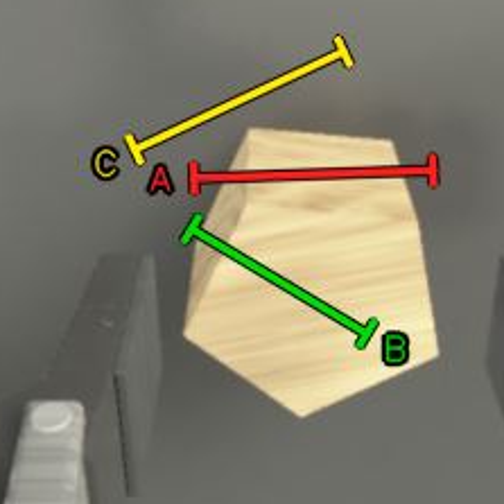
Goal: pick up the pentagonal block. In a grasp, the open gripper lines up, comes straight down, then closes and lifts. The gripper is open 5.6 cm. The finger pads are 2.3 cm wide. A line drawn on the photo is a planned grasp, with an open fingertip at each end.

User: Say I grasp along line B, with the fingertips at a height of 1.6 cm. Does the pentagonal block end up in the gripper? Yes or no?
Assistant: Yes
